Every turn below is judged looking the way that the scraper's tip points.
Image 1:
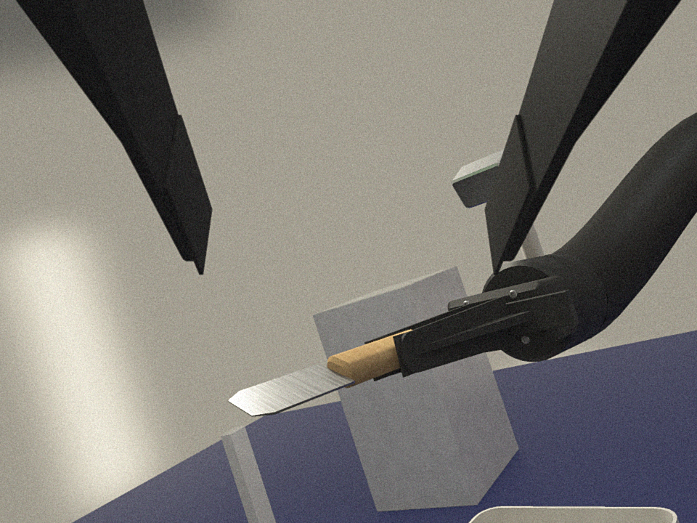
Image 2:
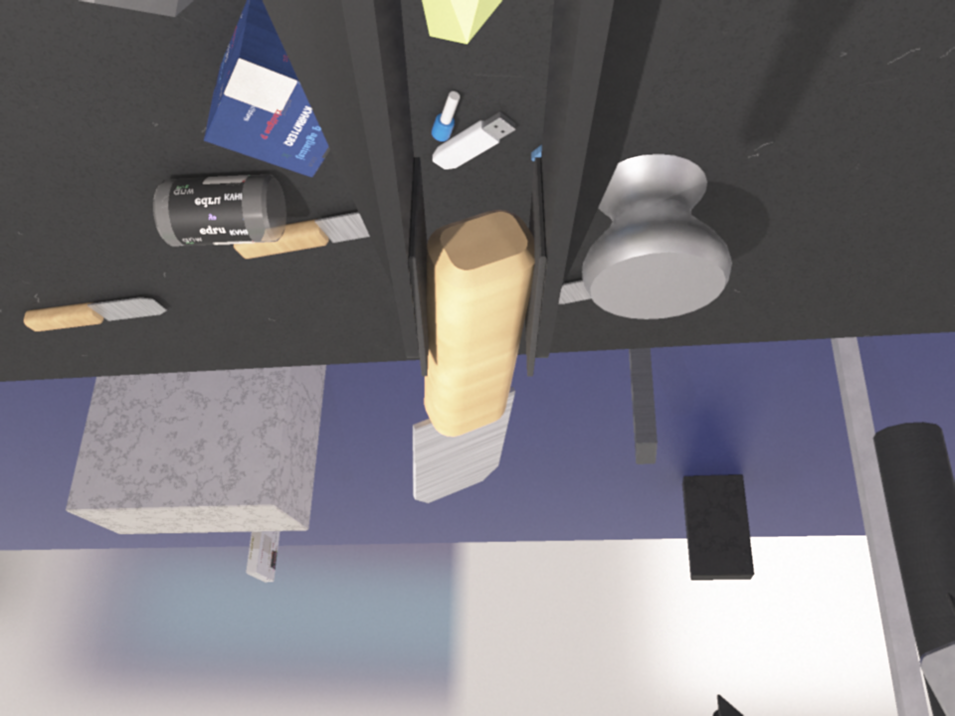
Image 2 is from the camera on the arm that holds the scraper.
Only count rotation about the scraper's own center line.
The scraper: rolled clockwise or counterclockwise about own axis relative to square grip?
Counterclockwise
